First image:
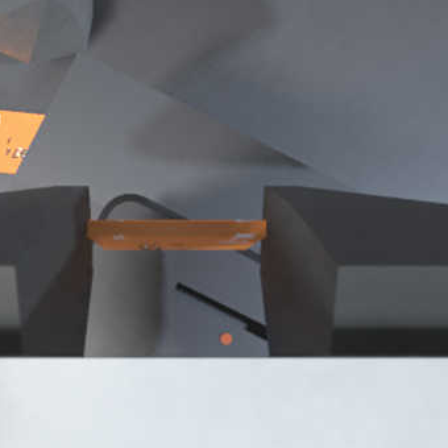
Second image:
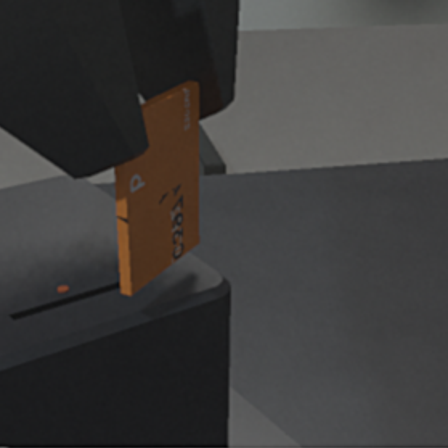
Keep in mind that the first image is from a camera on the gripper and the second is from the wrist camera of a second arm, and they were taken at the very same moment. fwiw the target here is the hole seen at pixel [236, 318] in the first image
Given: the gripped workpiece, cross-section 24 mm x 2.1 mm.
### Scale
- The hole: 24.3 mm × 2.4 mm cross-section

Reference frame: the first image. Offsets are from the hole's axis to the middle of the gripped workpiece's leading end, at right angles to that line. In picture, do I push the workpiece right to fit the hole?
Yes
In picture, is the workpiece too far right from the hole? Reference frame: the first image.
No
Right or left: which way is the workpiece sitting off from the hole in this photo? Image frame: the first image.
left
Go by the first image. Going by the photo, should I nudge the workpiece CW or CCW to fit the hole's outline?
Nudge it 27° CW.
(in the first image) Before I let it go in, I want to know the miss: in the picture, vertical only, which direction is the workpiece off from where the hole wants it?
Up
